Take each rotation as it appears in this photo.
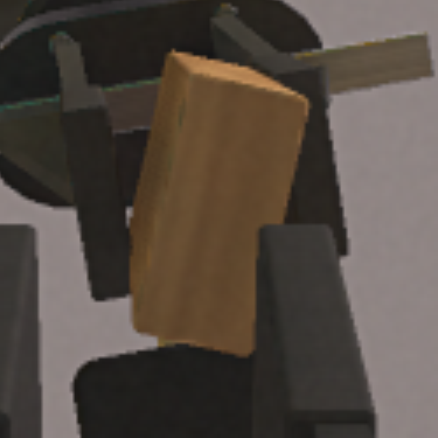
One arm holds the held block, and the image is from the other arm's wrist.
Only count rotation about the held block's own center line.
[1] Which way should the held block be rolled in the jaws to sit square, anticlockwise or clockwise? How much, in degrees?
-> 22° anticlockwise
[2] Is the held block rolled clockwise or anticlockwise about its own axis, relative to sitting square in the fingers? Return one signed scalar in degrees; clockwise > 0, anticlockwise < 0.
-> +22
